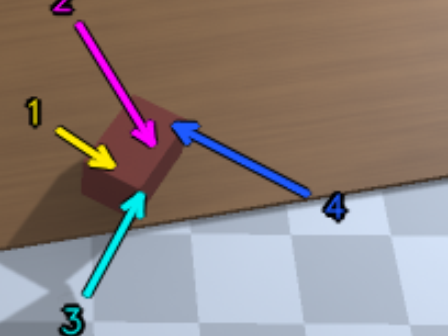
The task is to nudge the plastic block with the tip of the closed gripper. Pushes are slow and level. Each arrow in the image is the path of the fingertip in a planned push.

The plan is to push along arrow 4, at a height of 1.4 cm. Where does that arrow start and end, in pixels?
From (306, 193) to (176, 125)

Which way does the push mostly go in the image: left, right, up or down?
left

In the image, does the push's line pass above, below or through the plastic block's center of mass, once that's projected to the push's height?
Above it

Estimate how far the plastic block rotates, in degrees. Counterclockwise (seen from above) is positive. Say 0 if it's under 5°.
26
